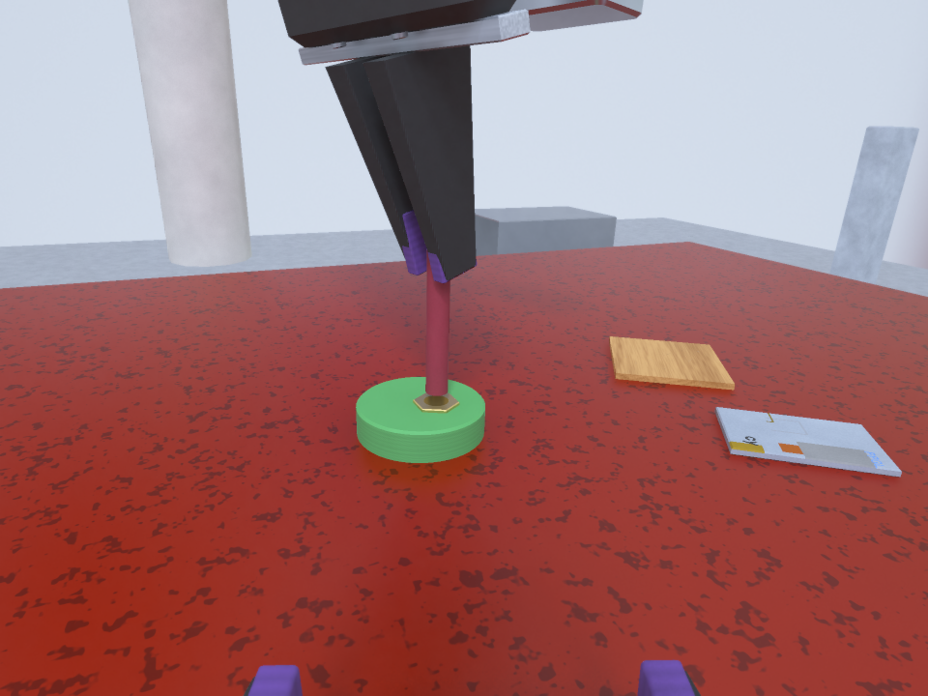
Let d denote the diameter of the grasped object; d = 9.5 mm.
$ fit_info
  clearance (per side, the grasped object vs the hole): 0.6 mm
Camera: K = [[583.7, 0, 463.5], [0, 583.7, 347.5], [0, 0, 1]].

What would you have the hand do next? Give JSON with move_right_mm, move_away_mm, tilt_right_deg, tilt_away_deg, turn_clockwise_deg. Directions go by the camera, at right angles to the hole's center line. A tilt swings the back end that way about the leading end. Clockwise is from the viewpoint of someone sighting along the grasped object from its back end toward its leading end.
{"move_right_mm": -0.1, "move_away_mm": -0.1, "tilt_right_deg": 0, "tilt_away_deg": 0, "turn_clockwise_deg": 0}

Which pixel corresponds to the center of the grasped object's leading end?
[436, 391]

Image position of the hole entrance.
[436, 400]

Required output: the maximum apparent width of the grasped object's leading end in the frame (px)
22 px

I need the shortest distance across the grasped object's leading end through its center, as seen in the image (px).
9 px

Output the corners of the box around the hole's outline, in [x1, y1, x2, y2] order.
[423, 395, 448, 406]

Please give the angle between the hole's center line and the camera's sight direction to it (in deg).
64.3°

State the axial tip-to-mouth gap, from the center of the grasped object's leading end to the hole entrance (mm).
4.4 mm

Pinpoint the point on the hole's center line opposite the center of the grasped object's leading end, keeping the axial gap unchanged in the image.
[436, 391]

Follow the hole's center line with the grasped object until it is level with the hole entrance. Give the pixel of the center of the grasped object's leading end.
[436, 400]

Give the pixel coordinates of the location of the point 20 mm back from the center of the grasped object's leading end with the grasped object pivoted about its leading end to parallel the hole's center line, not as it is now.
[437, 347]
